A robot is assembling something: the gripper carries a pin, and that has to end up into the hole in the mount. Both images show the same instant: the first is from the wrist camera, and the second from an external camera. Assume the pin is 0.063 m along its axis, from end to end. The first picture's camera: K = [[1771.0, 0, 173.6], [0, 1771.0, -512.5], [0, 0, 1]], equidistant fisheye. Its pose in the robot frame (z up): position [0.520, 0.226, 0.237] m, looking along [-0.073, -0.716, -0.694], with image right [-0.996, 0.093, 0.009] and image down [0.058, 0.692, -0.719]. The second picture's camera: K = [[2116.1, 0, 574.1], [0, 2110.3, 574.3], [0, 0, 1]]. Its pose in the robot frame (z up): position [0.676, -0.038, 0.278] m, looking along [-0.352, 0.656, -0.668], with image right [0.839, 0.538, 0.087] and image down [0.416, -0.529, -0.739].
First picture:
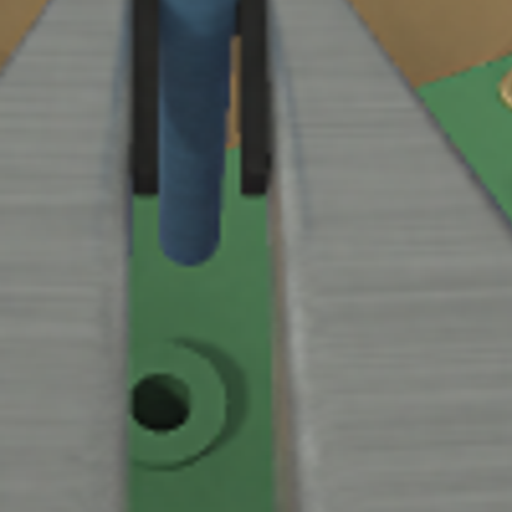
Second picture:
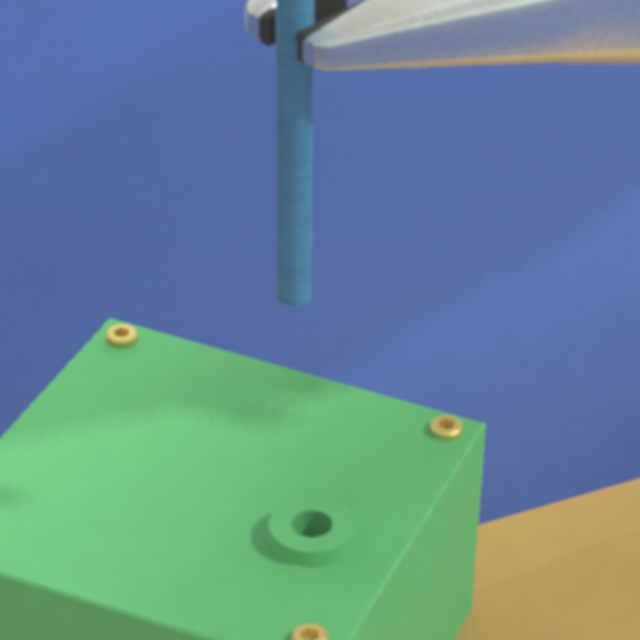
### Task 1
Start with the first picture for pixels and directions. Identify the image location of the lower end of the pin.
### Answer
[189, 238]
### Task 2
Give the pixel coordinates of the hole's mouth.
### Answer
[160, 402]
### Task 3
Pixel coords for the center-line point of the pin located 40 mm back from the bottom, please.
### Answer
[197, 16]
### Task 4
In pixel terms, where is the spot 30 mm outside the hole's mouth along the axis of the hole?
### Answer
[161, 312]
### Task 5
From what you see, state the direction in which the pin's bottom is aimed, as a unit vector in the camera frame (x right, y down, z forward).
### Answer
[-0.01, 0.72, 0.70]
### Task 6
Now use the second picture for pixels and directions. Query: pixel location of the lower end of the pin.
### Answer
[294, 297]
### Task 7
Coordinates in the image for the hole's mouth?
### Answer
[311, 523]
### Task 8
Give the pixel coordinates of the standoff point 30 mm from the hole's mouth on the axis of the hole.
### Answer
[312, 377]
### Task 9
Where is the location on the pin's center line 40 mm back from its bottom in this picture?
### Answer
[294, 56]
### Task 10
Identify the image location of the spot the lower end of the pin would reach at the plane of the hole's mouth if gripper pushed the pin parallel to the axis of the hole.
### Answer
[294, 522]
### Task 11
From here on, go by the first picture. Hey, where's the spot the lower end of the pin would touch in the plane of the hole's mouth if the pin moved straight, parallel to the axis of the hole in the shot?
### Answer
[182, 388]
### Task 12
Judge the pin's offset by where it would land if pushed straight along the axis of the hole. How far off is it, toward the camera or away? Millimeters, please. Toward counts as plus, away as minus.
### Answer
-1.8 mm
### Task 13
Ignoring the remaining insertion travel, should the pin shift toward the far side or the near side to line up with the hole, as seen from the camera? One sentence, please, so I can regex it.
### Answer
It should shift toward the near side.
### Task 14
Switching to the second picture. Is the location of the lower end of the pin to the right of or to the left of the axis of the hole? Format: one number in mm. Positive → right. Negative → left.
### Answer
-2.8
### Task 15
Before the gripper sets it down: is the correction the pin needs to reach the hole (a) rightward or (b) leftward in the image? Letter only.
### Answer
a
